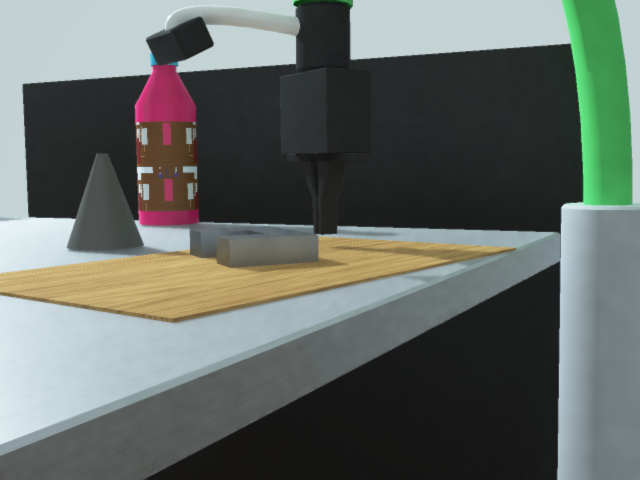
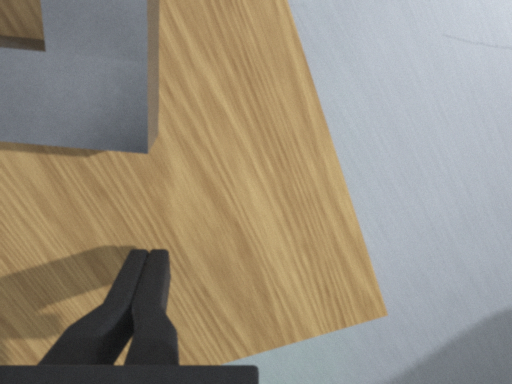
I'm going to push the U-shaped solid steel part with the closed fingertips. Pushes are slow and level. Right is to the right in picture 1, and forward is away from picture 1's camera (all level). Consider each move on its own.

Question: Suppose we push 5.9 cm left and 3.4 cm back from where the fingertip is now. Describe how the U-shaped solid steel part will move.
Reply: It slides, and turns counterclockwise by about 20° (seen from above).

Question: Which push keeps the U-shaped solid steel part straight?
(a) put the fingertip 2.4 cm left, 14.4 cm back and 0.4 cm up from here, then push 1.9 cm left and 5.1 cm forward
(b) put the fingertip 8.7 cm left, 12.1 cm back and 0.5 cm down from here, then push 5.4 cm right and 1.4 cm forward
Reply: (a)

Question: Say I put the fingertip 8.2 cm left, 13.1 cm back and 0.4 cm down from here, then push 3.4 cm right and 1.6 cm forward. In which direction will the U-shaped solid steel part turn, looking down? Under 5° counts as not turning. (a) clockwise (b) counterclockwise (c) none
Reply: b

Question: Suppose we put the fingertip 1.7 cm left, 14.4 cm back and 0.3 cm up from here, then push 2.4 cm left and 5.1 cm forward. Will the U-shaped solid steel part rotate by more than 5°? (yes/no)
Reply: no

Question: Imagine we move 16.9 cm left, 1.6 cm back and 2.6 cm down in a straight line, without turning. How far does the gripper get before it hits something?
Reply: About 6.7 cm

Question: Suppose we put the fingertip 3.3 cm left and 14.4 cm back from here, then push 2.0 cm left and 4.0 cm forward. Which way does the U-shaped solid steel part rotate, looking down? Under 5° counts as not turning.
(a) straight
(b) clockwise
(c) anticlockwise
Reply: b

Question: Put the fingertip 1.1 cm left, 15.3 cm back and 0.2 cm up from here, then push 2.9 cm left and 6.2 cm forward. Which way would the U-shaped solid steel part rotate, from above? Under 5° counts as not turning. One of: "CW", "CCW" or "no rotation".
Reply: no rotation

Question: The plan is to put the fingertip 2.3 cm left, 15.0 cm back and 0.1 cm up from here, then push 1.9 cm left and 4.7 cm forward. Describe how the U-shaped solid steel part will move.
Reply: It slides along with almost no turn.

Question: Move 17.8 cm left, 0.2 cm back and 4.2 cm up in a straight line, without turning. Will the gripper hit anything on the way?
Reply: No.

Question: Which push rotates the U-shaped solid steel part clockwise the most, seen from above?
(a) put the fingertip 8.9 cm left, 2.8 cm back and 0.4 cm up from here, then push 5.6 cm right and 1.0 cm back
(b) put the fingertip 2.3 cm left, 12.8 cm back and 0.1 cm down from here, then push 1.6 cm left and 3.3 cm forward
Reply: (a)

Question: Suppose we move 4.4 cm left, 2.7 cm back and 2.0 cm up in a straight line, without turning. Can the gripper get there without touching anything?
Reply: Yes

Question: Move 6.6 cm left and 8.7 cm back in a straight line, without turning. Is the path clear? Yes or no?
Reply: No
